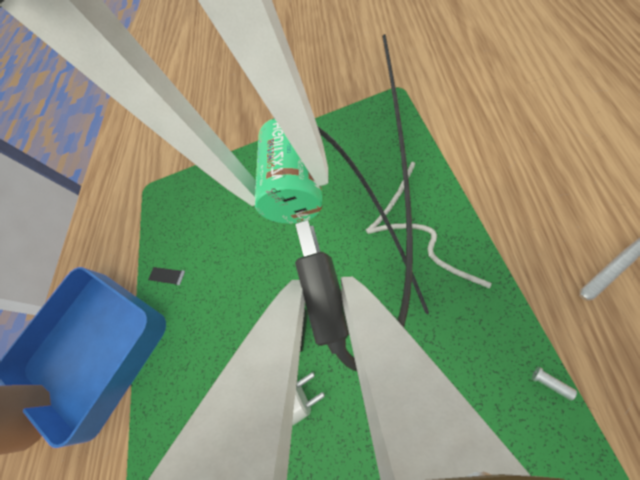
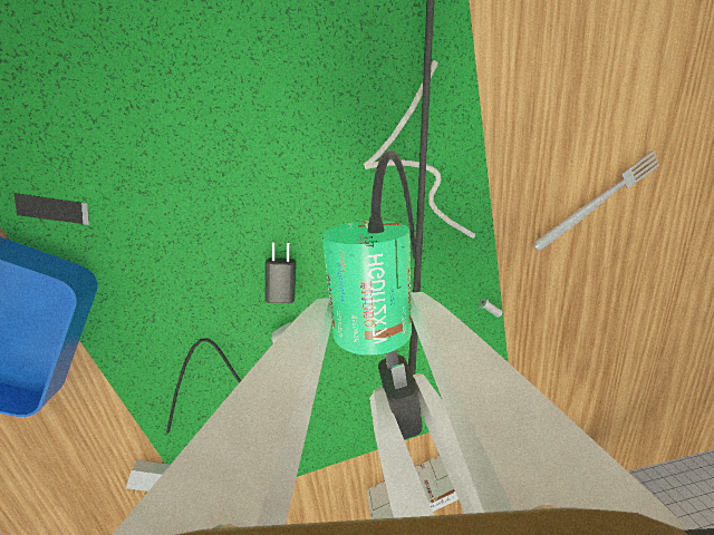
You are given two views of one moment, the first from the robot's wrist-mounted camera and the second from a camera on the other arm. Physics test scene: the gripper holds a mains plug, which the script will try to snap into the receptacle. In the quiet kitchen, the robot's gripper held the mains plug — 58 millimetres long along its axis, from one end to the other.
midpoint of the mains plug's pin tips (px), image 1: [304, 224]
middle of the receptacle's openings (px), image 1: [295, 205]
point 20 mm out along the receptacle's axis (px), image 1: [295, 238]
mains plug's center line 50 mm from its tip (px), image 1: [330, 321]
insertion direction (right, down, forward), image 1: [-0.06, -0.89, 0.45]
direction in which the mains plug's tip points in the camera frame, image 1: [-0.27, -0.94, 0.21]
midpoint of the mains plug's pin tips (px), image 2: [393, 355]
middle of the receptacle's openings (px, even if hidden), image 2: [381, 333]
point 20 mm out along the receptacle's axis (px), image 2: [383, 368]
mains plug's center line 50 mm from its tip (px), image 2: [402, 408]
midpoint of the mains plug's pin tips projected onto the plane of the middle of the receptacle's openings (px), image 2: [392, 331]
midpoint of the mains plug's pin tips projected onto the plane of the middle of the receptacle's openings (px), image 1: [304, 203]

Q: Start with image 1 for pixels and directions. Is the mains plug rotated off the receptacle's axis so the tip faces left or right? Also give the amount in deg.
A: left, 13 degrees

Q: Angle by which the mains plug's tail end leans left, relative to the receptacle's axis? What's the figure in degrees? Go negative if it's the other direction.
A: -13

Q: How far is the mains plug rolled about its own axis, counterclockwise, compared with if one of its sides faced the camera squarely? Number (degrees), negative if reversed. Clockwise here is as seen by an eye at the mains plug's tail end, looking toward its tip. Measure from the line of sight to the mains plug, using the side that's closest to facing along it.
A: +10

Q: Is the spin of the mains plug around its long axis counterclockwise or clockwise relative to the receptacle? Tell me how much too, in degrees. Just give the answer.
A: clockwise, 11 degrees

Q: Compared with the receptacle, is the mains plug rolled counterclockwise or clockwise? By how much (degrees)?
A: clockwise, 11 degrees

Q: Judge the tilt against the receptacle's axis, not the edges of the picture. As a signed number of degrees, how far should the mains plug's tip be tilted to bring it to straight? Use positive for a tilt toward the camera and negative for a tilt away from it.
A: -13°

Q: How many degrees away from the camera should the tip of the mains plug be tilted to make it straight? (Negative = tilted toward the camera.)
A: 13°
